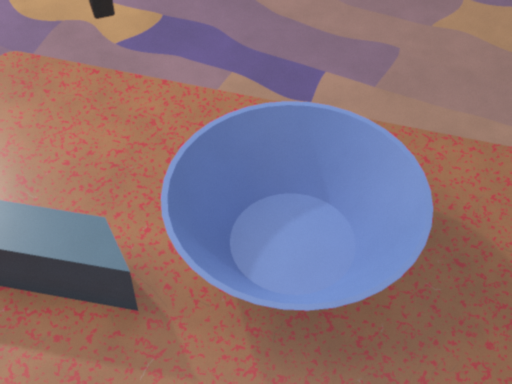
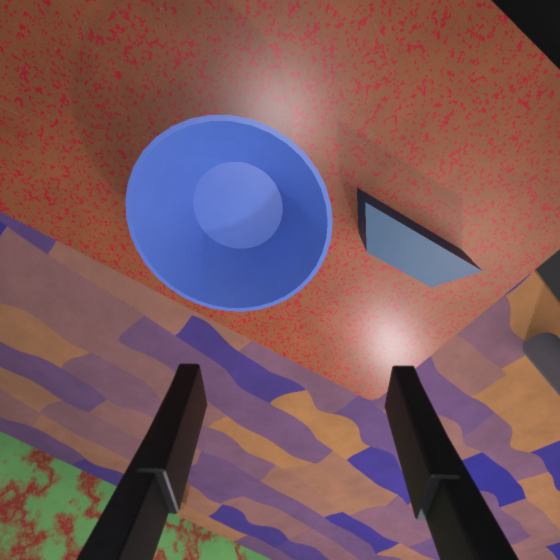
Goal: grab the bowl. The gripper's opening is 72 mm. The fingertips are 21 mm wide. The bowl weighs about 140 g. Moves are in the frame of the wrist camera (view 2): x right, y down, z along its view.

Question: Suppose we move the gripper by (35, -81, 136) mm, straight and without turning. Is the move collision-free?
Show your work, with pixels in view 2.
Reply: Path of the gripper's tip: (294, 385) to (331, 229)
Height above the table: 191 mm to 32 mm
After 154 mm, a finger hits the trapezoidal block at (377, 246).
Answer: No.

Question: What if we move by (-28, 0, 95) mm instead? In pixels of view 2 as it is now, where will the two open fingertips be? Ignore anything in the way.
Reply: (193, 341) and (300, 342)

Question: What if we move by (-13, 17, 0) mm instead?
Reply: (172, 426) and (354, 429)
